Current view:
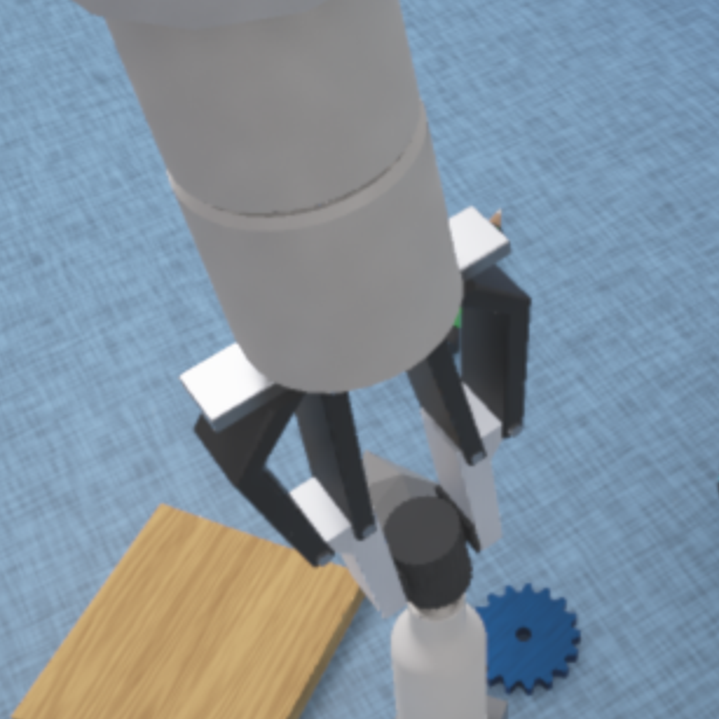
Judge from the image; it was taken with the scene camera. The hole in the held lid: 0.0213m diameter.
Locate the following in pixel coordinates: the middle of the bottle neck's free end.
[436, 596]
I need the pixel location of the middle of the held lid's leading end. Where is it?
[435, 575]
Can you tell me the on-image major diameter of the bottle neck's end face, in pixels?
56
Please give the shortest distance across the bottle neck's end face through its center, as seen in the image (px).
47
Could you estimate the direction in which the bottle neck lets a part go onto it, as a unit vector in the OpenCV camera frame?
[-0.04, 0.76, 0.64]
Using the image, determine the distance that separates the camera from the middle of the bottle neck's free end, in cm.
49.3 cm
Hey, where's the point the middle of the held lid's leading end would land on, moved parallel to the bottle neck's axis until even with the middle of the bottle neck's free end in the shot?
[436, 600]
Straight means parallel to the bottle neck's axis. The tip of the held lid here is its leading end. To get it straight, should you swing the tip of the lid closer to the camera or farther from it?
closer
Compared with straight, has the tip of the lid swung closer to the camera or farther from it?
farther
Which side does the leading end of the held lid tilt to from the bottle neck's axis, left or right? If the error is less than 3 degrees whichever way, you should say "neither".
Right
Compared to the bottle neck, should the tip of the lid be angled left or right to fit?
Left.
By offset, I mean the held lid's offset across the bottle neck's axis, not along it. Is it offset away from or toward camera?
Toward
